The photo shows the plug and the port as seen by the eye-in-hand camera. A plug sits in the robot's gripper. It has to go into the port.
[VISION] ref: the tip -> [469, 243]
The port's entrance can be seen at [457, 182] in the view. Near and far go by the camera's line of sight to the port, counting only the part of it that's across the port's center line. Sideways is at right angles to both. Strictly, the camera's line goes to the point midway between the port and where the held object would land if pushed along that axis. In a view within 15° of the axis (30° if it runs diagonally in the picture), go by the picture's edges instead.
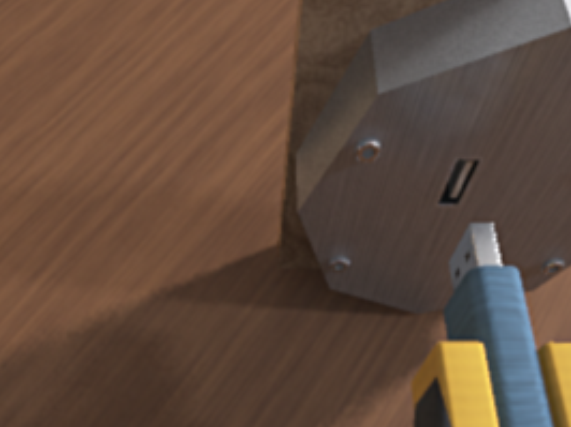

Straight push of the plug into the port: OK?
Yes. It's lined up and straight, so guide it straight in.
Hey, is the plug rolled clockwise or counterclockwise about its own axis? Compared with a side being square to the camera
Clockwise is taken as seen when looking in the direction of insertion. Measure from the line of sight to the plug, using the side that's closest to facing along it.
clockwise
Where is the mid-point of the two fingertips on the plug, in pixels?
[493, 363]
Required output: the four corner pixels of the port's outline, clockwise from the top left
[457, 159], [480, 159], [458, 204], [437, 204]
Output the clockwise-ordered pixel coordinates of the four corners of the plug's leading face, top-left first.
[470, 221], [492, 222], [468, 262], [448, 262]
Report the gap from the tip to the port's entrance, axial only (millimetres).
16.6
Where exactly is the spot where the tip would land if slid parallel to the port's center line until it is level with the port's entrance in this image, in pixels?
[458, 182]
